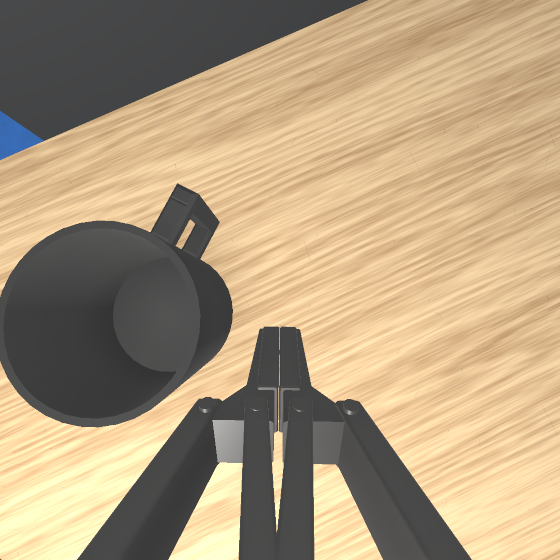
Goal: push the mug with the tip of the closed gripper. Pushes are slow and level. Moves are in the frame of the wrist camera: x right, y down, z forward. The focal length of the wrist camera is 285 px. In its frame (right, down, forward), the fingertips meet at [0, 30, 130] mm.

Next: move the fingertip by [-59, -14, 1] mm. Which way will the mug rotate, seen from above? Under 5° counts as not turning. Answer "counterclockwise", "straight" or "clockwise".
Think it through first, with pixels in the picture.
The push goes from [279, 346] to [151, 316].
In the picture, it goes mostly left.
The center of mass is at [154, 306]. Projected to the push's height, it's at [118, 308].
The push's line passes through the center of mass.
Pushing left, through the center of mass, slides it with almost no turn.
Answer: straight
